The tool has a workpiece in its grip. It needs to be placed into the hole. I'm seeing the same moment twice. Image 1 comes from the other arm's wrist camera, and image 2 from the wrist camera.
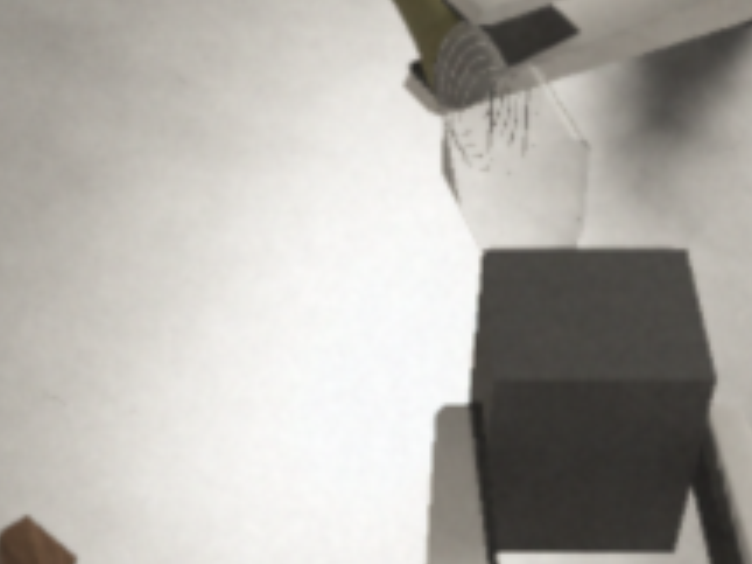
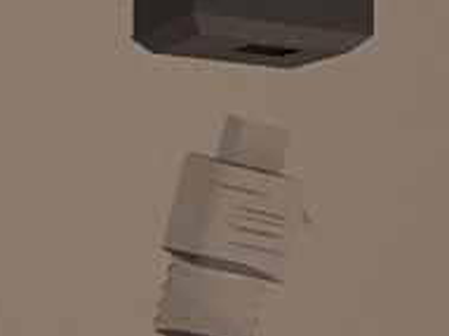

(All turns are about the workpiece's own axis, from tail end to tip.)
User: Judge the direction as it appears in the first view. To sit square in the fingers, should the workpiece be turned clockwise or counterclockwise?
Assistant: clockwise

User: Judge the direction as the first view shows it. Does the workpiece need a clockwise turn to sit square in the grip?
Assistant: yes

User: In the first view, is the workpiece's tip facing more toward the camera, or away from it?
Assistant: toward
